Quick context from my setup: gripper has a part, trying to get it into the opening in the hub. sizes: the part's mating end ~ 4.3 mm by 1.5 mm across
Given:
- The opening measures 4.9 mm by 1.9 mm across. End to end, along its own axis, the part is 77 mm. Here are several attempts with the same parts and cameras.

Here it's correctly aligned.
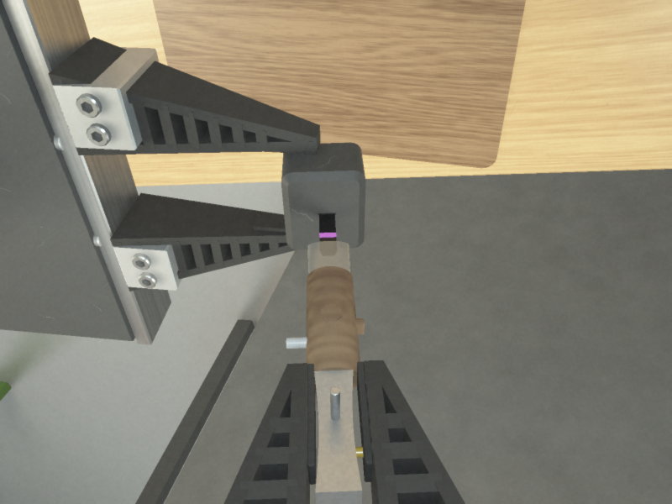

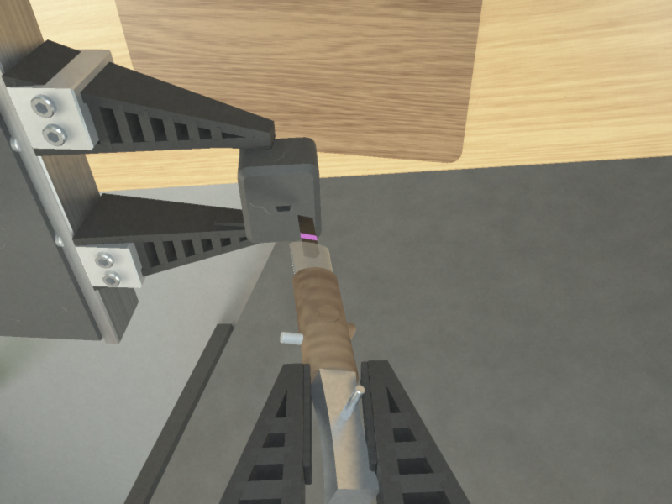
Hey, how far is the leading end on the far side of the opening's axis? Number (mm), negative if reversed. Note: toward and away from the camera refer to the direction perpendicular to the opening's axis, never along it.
-1

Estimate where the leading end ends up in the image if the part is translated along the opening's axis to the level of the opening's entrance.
x=303, y=204

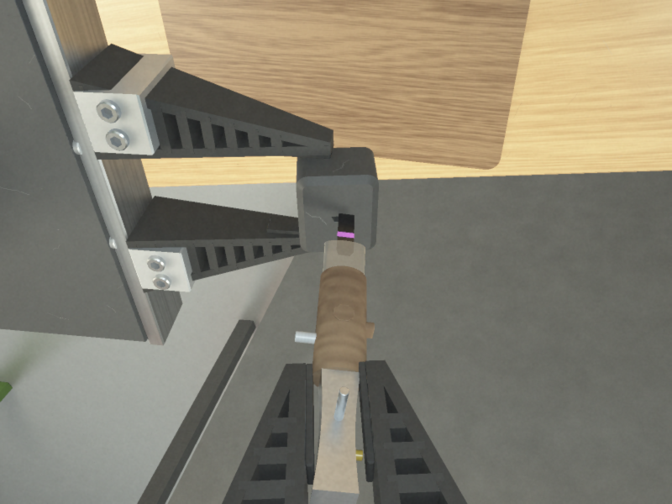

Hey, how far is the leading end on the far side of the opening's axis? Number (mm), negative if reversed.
-2

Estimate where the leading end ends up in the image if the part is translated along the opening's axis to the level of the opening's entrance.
x=346, y=212

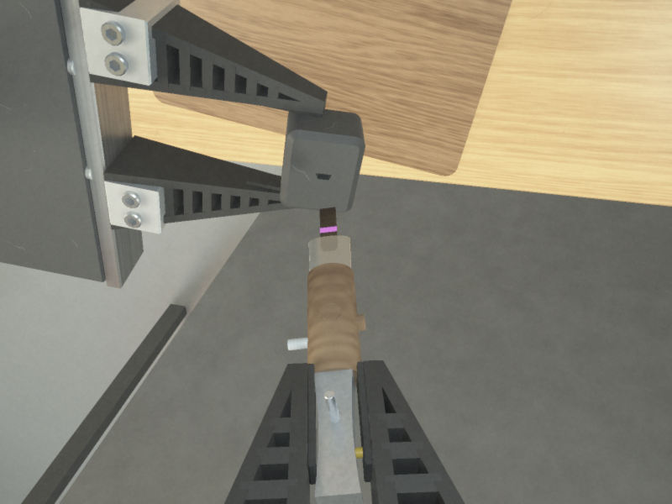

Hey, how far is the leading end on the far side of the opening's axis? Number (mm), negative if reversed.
1

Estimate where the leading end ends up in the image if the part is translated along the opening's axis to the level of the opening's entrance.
x=326, y=178
